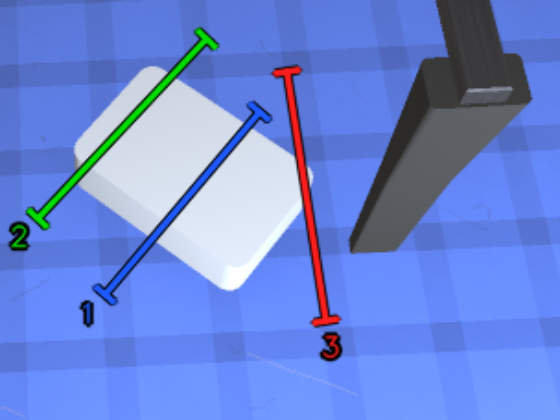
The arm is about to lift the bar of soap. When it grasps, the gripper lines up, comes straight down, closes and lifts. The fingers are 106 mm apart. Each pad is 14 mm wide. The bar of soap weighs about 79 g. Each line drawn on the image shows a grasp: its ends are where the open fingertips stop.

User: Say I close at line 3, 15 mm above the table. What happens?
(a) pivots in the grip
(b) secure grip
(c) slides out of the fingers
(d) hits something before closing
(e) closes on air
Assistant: c
